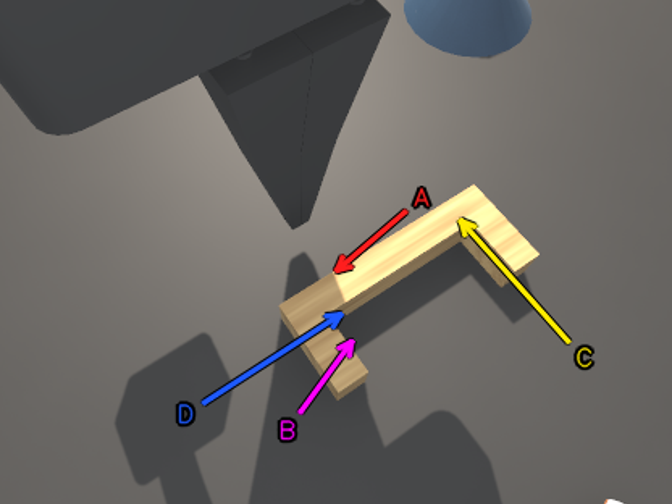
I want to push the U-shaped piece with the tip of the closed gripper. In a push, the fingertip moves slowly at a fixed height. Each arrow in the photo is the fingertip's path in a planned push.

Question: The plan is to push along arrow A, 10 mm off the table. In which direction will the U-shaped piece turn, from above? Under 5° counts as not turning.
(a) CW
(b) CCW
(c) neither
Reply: c
